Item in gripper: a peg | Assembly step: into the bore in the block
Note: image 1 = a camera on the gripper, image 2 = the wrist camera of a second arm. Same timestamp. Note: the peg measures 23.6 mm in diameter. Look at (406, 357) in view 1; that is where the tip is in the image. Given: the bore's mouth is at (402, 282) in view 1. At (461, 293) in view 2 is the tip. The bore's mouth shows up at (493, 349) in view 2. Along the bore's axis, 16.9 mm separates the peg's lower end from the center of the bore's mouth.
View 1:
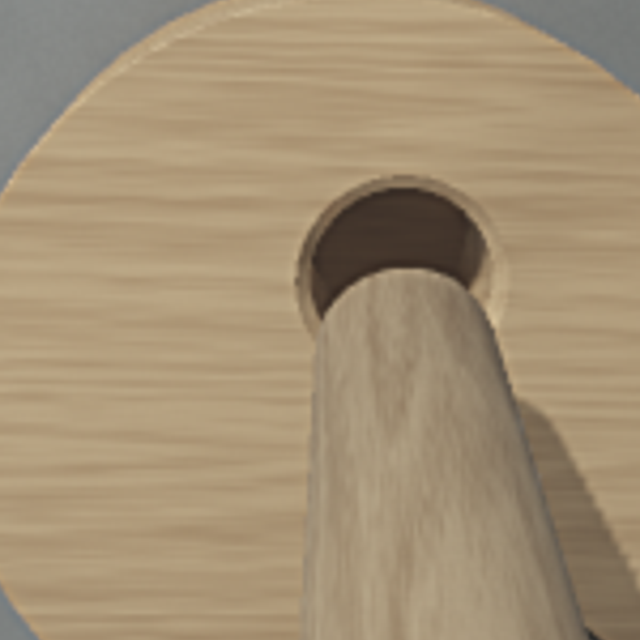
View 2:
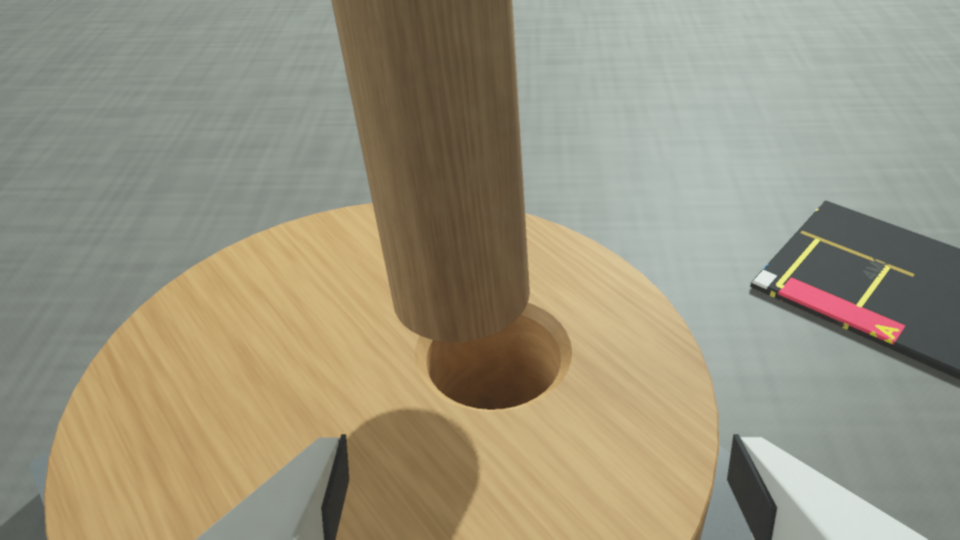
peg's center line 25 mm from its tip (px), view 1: (414, 425)
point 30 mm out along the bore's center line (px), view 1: (422, 343)
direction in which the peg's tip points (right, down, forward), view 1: [0.00, -0.37, 0.93]
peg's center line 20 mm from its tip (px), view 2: (448, 197)
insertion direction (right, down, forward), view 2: [0.05, 0.77, 0.64]
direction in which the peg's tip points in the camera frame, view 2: [0.09, 0.78, 0.62]
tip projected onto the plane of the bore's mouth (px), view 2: (466, 361)
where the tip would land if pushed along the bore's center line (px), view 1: (396, 322)
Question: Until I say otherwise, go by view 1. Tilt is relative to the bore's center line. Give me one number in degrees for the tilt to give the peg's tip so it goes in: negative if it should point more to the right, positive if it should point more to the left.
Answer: +3°
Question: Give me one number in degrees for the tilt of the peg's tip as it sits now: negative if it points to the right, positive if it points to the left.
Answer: -3°
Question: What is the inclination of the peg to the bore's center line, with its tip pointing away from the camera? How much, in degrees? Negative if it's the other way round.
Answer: 0
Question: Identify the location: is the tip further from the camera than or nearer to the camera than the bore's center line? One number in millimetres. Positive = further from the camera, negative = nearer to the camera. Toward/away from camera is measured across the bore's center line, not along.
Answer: 5.2
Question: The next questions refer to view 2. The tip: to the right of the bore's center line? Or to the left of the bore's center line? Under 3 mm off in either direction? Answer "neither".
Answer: left
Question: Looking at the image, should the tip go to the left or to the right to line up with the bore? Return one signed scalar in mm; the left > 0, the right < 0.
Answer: -5.1
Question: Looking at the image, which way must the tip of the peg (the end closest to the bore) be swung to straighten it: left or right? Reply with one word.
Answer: left
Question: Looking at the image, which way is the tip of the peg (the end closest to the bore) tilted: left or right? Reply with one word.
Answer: right
